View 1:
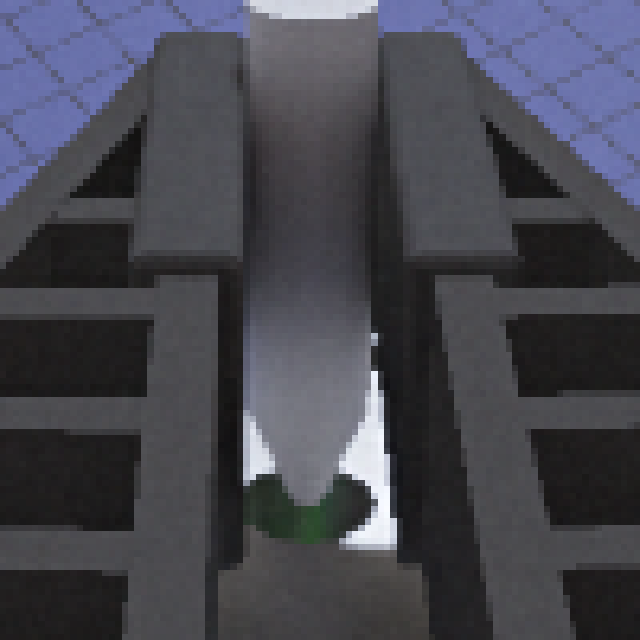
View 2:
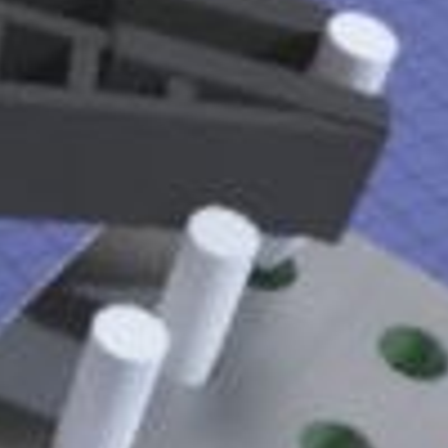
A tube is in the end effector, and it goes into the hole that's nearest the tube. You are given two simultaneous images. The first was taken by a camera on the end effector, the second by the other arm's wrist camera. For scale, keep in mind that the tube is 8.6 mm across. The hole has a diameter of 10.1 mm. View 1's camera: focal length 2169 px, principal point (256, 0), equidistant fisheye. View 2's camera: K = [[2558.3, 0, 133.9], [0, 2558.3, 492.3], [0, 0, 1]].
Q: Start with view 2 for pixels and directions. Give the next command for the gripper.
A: It's lined up and straight, so slide it straight in.
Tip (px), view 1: (306, 498)
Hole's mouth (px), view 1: (306, 502)
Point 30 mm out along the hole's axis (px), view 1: (316, 123)
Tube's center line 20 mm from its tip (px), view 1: (309, 249)
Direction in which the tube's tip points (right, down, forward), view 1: [0.00, 0.94, 0.33]
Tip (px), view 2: (263, 263)
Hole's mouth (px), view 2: (260, 264)
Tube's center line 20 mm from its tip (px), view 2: (313, 149)
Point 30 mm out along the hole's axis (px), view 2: (330, 88)
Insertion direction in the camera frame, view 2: [-0.25, 0.66, 0.71]
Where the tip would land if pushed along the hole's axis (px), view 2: (262, 264)
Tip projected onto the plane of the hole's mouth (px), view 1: (306, 500)
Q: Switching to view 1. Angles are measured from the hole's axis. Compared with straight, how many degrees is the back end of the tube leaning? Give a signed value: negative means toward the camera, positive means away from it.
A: +2°
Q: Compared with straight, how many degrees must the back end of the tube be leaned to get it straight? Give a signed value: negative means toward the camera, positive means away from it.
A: -2°
